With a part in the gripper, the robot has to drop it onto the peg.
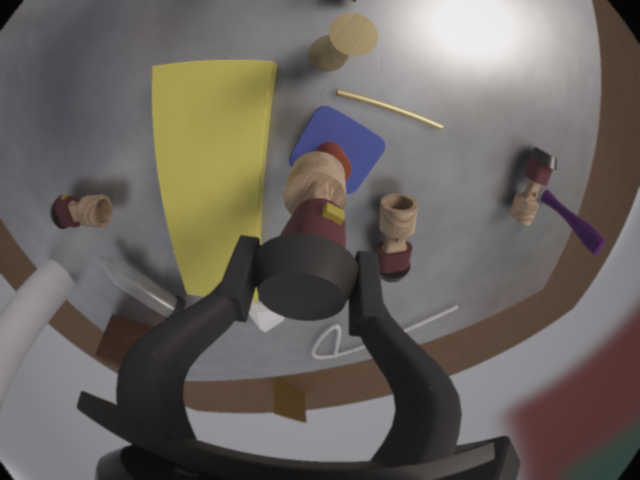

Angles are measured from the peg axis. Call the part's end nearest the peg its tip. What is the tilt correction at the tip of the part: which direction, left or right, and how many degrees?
Left, 9°

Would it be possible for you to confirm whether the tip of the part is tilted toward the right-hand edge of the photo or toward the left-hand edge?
It is tilted toward the right-hand edge.

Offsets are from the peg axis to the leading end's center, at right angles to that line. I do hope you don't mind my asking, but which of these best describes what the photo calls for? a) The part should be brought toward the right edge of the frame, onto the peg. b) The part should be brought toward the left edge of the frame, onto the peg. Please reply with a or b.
a

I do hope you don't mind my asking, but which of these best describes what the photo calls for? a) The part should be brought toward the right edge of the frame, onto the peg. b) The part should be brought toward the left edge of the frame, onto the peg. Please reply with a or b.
a

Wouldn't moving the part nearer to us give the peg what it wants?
No

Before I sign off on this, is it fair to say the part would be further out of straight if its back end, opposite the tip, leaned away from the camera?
Yes

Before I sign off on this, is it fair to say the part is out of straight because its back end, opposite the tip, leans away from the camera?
Yes

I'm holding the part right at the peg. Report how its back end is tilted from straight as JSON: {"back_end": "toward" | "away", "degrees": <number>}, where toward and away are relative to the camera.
{"back_end": "away", "degrees": 2}
